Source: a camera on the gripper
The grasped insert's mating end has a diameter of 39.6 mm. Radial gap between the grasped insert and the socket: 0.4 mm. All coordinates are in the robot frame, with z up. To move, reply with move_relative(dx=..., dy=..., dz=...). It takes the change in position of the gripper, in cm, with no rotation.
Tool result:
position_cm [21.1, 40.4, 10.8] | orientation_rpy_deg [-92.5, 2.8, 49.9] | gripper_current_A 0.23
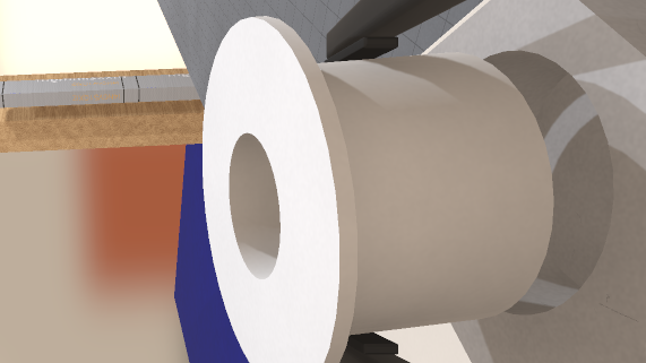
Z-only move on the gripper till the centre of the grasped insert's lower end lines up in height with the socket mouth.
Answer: move_relative(dx=0.0, dy=0.0, dz=-1.0)

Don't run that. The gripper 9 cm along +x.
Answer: move_relative(dx=9.0, dy=0.0, dz=0.0)
